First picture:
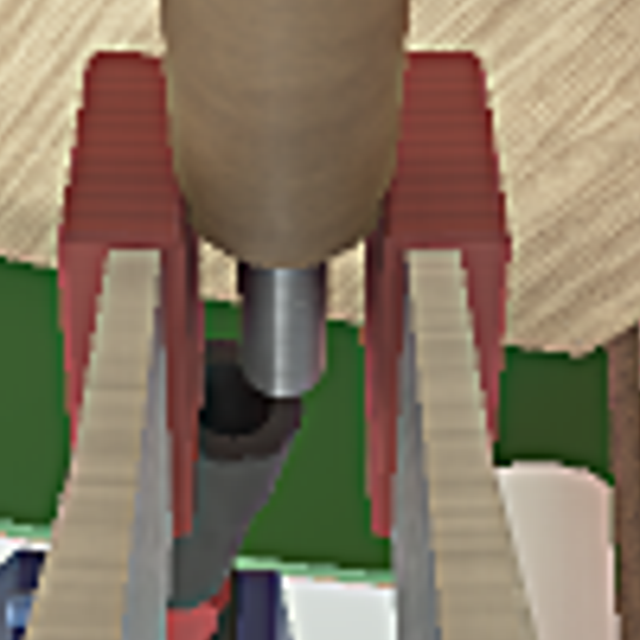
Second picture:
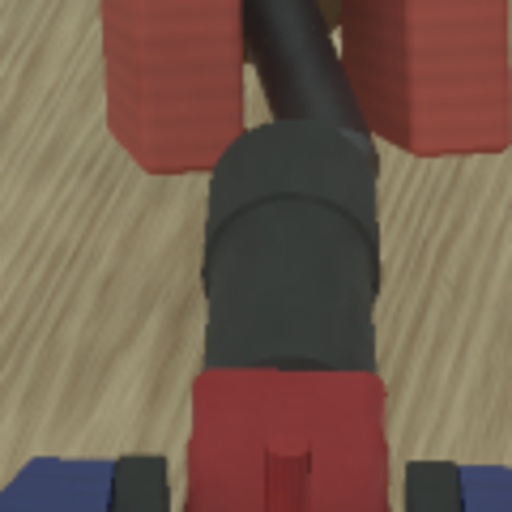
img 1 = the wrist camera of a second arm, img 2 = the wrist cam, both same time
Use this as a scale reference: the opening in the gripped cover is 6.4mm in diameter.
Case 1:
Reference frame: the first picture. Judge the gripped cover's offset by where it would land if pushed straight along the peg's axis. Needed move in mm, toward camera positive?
-1.0 mm
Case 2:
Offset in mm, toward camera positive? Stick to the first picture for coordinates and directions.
1.0 mm
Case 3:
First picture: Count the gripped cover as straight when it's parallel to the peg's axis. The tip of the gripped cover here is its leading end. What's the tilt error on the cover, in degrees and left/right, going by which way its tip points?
10.7° right
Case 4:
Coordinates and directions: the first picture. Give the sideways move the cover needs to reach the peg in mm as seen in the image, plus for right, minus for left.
+3.8 mm
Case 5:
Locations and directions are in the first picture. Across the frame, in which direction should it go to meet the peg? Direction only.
right
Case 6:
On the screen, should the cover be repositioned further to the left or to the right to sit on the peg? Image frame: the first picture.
It should be repositioned further to the right.
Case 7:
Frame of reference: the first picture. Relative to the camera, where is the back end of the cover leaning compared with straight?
Toward the camera
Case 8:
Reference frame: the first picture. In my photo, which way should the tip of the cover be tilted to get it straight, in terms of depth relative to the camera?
Toward the camera
